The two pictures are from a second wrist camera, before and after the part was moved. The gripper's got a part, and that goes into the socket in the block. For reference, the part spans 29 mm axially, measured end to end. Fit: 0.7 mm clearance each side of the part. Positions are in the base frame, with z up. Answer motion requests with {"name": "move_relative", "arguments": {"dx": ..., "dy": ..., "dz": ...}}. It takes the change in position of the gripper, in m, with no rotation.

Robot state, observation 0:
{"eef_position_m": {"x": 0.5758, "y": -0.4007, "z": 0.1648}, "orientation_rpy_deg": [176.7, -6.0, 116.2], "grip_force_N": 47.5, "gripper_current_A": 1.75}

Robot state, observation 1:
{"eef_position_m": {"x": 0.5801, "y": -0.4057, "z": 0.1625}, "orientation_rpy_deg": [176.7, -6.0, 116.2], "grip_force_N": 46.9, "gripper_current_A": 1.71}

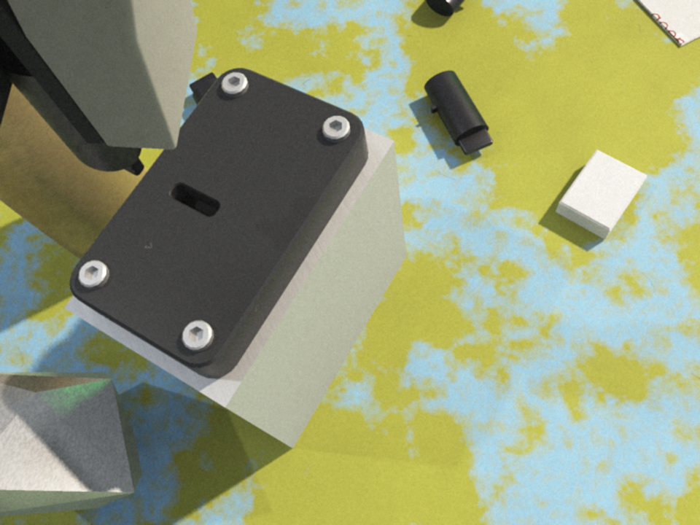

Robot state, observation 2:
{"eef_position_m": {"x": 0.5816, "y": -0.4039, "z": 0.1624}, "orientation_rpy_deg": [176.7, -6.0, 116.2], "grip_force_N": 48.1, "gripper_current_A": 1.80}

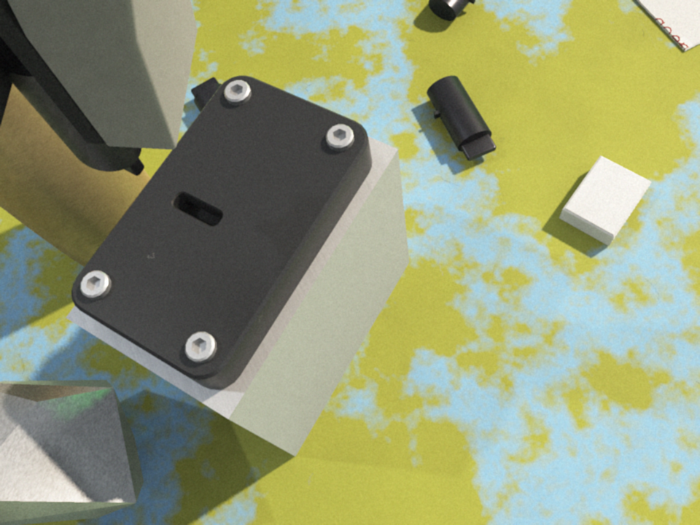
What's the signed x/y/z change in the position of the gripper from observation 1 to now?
{"x": 0.0015, "y": 0.0018, "z": -0.0001}
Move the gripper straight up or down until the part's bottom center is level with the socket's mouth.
{"name": "move_relative", "arguments": {"dx": 0.0000, "dy": 0.0000, "dz": -0.0267}}
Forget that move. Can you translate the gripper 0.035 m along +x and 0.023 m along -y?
{"name": "move_relative", "arguments": {"dx": 0.0350, "dy": -0.0230, "dz": 0.0000}}
